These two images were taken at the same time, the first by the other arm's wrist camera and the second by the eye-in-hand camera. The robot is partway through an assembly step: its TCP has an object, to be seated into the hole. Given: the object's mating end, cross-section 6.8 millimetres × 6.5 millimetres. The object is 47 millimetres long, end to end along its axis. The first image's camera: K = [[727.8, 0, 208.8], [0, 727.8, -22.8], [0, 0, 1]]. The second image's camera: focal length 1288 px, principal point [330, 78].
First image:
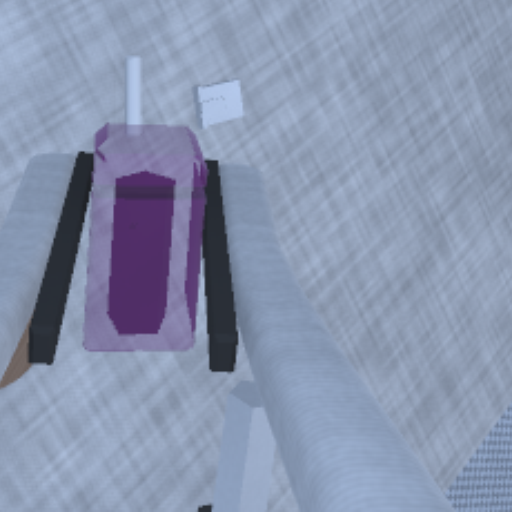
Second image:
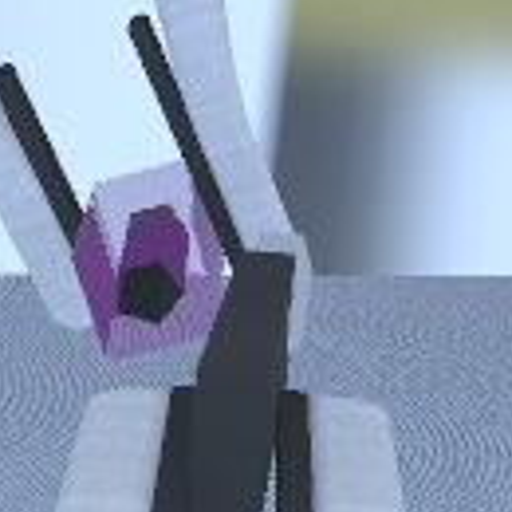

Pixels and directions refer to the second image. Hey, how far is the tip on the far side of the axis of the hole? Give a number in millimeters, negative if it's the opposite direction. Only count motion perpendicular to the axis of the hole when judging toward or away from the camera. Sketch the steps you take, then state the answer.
The second image: tip at [280, 258], hole at [147, 292]
The first image: tip at [255, 393], hole at [137, 319]
Let g be the gap along the axis, d the offset away from the second image's camera, and s the offset to the right in the second image
s ≈ 13.8 mm
In the second image it looks -5.2 mm out along the axis: 0.41 g + 0.91 d - 0.11 s = -5.2
In the first image it looks 8.2 mm out along the axis: 0.85 g - 0.49 d - 0.21 s = 8.2
Solving: g = 8.5 mm, d = -7.9 mm
Answer: -7.9

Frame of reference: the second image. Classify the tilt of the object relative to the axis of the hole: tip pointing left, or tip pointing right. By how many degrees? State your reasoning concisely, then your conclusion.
Tip at [280, 258]
30 mm back along its center line: [250, 368]
If it were straight, that would be at [294, 404]
The difference has a component of 44.8 px left
At about 12.68 px/mm, that's 44.8 / 12.68 = 3.5 mm
Its tail end leans asin(3.5 / 30) = 7° that way, so its tip points right
Answer: right, 7 deg

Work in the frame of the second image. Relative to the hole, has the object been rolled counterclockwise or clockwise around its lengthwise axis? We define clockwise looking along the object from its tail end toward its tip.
clockwise

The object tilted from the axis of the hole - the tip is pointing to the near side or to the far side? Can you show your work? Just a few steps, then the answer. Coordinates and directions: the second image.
If it were straight, the object would be seen about 22° from end-on
It's seen about 17° from end-on
Its tail end leans 22 - 17 = 5° to the near side, so its tip points to the far side
Answer: far side

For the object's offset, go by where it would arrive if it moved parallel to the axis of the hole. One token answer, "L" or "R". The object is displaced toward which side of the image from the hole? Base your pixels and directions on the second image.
R

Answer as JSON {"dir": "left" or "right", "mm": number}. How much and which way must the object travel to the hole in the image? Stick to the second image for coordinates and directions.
{"dir": "left", "mm": 13.8}
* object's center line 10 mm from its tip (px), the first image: [244, 471]
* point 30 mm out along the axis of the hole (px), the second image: [124, 435]
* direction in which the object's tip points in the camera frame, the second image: [0.04, -0.15, 0.99]
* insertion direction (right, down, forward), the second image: [-0.07, -0.25, 0.97]
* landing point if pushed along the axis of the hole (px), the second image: [277, 228]
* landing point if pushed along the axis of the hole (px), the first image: [260, 332]
